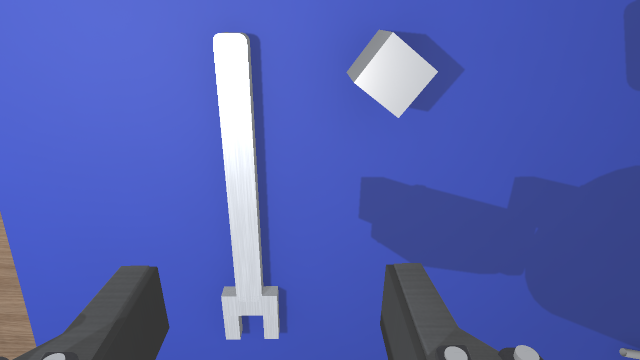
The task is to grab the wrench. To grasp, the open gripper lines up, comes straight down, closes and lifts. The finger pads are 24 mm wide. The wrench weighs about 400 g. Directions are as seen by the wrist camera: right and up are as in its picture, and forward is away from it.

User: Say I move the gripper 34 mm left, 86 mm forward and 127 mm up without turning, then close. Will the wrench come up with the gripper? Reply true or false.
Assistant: false

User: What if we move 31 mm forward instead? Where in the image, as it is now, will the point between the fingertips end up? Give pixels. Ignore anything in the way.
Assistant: (284, 271)

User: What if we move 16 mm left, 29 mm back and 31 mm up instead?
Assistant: (188, 200)
